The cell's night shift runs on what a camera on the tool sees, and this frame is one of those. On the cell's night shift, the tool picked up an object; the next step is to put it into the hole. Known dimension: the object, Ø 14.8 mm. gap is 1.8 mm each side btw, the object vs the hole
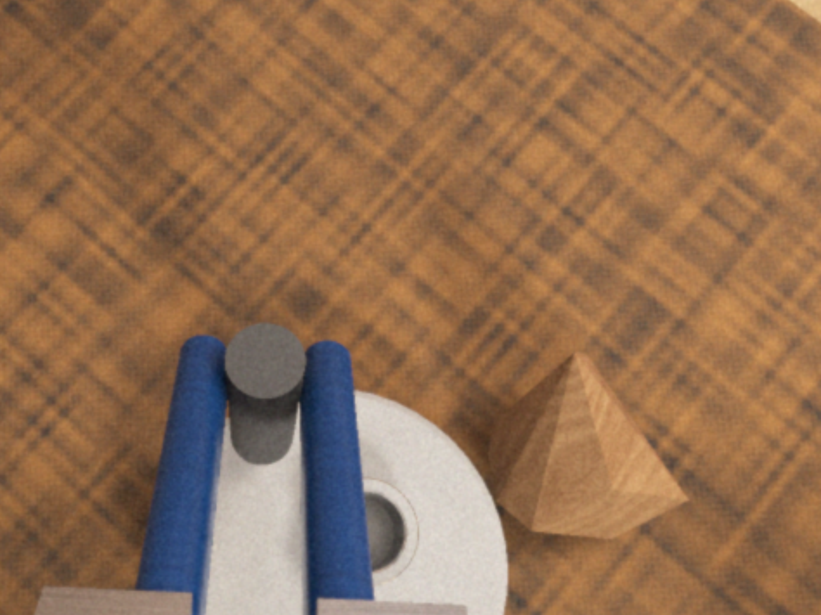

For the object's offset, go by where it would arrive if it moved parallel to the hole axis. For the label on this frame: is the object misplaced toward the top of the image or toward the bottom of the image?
Top

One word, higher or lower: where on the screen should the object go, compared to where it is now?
lower

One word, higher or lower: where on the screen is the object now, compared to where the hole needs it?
higher

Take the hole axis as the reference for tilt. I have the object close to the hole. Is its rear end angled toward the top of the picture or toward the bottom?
Top

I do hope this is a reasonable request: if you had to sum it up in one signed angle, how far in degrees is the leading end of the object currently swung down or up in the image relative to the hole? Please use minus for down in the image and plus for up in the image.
-9°

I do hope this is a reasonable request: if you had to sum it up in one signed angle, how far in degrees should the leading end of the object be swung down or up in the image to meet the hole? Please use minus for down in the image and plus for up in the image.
+9°

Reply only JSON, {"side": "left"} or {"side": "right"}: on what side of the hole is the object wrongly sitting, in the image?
{"side": "left"}
